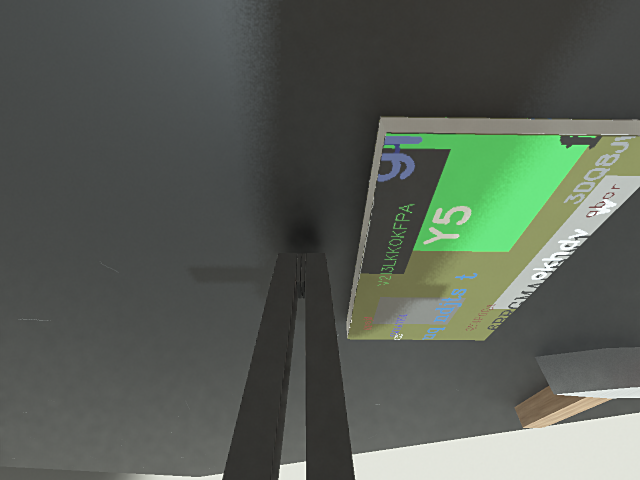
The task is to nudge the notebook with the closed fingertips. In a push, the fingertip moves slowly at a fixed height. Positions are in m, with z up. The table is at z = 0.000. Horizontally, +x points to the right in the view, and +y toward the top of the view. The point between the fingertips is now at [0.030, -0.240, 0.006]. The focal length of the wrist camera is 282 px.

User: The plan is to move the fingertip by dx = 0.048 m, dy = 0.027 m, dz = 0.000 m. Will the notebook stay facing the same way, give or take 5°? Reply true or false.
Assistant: false

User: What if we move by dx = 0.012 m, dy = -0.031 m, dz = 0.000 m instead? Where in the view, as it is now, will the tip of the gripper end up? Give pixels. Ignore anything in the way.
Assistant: [325, 295]

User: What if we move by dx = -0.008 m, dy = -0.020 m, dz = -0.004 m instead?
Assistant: [290, 278]
